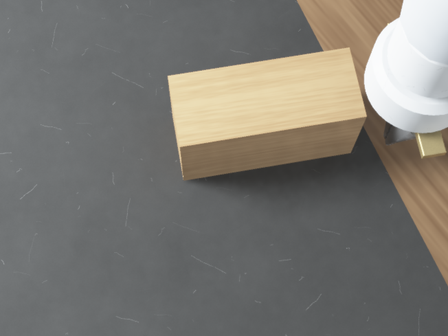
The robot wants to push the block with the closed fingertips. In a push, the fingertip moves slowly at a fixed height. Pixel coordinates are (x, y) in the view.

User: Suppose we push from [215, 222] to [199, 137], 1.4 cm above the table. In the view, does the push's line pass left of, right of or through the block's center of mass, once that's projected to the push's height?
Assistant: Left of it

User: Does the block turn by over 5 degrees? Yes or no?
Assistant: Yes
